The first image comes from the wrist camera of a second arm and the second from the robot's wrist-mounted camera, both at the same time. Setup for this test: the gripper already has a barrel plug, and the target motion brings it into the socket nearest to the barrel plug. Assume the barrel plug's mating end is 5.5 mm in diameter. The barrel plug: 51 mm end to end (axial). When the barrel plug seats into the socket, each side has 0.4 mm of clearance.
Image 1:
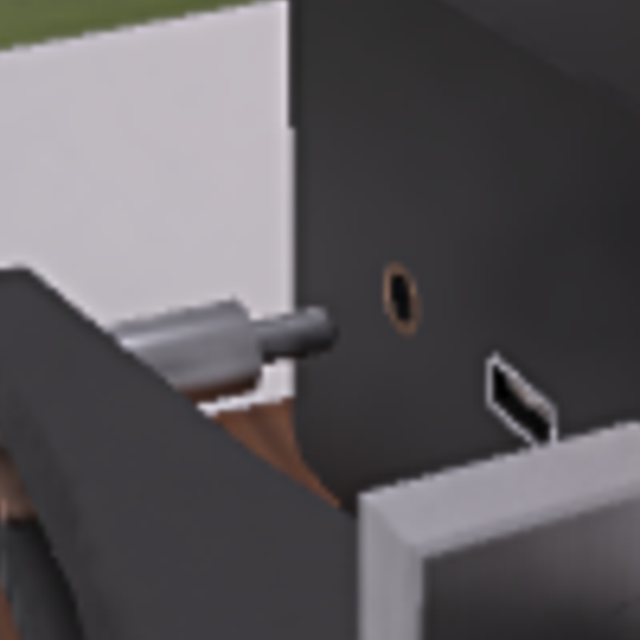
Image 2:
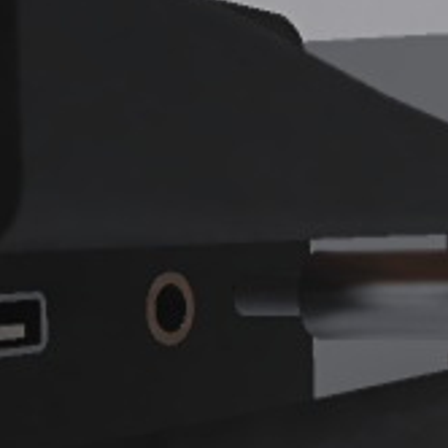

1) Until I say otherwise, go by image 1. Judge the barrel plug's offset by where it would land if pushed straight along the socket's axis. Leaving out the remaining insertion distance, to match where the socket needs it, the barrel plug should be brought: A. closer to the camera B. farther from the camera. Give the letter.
A

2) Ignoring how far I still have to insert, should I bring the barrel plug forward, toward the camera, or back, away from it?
I should bring it forward.

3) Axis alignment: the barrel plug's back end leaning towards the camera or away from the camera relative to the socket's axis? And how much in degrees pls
Away, 0.4°

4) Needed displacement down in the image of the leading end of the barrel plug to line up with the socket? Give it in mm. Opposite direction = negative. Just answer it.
-1.6

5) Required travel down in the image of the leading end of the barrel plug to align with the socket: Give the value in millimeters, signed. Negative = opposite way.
-1.6
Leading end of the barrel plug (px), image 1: (328, 328)
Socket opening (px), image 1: (401, 298)
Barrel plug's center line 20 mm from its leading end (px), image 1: (169, 361)
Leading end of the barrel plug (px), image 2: (240, 294)
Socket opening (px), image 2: (170, 308)
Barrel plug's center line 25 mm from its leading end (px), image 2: (429, 293)
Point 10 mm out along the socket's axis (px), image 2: (243, 308)
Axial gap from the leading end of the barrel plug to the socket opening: 9.8 mm
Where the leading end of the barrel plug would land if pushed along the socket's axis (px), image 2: (169, 294)
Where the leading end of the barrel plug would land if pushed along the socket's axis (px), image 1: (401, 312)
